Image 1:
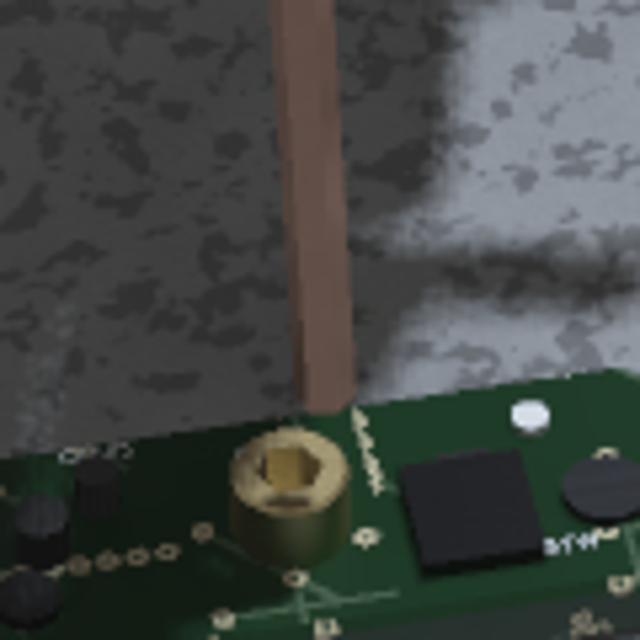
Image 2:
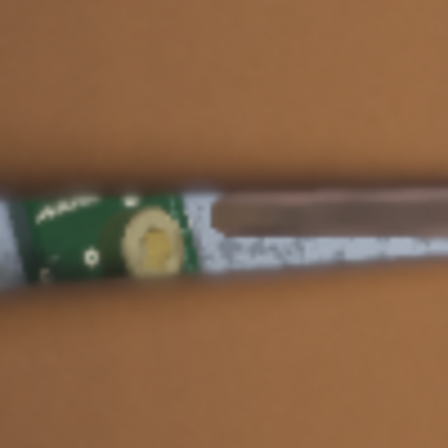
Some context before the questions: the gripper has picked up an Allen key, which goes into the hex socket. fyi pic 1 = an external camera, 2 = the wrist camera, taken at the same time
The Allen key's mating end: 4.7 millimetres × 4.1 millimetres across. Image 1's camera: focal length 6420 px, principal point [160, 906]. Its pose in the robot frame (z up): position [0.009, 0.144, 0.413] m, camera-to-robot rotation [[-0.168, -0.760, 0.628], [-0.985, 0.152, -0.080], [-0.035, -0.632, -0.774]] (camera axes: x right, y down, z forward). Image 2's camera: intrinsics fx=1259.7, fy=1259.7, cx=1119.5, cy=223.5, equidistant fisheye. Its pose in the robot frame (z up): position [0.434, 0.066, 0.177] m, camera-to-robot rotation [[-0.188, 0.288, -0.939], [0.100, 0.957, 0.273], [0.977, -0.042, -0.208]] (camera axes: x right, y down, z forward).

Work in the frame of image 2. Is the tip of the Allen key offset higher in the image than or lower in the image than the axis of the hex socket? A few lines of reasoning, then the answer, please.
Tip at [223, 215], hex socket at [155, 248]
Gap along the axis ≈ 10.9 mm
Pushed straight in, it lands at [171, 219]
Its miss has a component of 27.7 px up in the image
Scale that way ≈ 8.75 px/mm
Offset = 27.7 / 8.75 = 3.2 mm
Final answer: Higher
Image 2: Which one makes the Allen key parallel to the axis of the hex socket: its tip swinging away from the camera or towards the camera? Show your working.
Tip at [223, 215]
30 mm back along its center line: [383, 213]
If it were straight, that would be at [401, 200]
The difference has a component of 18.0 px towards the camera
At about 7.01 px/mm, that's 18.0 / 7.01 = 2.6 mm
Its back end leans asin(2.6 / 30) = 5° that way, so its tip points away from the camera
Final answer: Towards
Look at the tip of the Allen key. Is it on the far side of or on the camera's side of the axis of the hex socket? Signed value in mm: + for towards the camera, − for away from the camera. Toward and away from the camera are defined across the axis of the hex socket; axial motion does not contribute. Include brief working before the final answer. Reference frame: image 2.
Image 2: tip at [223, 215], hex socket at [155, 248]
Image 1: tip at [326, 397], hex socket at [289, 468]
Let g be the gap along the axis, d the offset away from image 2's camera, and s the offset downward in image 2
s ≈ -3.2 mm
In image 2 it looks 8.2 mm out along the axis: 0.56 g + 0.83 d + 0.01 s = 8.2
In image 1 it looks 5.3 mm out along the axis: 0.68 g - 0.73 d + 0.06 s = 5.3
Solving: g = 10.9 mm, d = 2.6 mm
Final answer: -2.6
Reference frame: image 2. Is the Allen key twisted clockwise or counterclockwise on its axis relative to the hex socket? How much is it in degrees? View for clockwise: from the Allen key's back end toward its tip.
Unclear from this view: somewhere between 23° clockwise and 6° counterclockwise. I'd look again from closer, or from another side.
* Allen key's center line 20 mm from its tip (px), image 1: [313, 194]
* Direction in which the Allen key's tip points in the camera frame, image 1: [0.07, 0.70, 0.71]
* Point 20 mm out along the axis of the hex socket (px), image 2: [255, 242]
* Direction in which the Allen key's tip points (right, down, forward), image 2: [-0.96, 0.00, 0.29]
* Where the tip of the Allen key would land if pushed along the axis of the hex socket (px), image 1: [328, 494]
